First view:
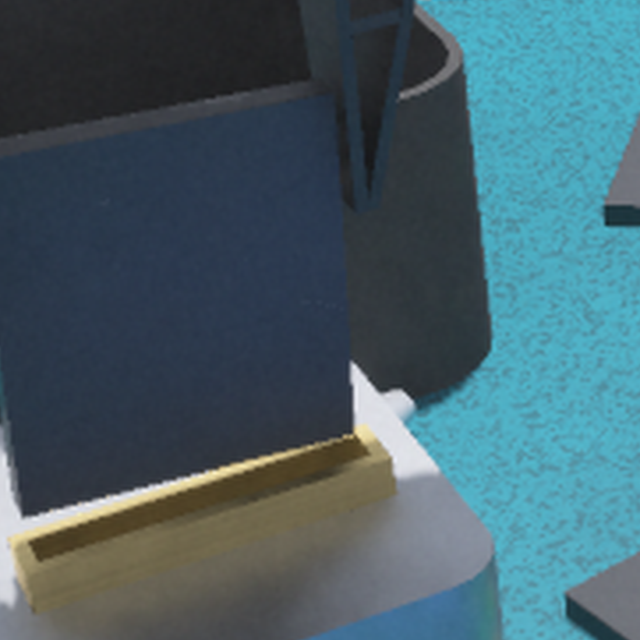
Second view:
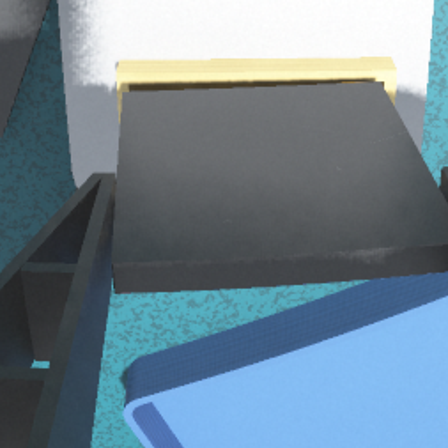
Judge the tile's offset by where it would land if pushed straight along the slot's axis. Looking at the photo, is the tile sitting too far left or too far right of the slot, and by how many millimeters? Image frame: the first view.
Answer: Too far left, 1.2 mm
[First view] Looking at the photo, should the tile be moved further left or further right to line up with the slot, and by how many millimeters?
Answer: Further right, 1.2 mm
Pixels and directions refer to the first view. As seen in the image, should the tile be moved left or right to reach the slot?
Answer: Right
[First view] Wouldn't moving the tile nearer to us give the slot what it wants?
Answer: Yes
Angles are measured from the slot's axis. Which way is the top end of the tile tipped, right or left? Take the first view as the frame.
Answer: It's tipped right.
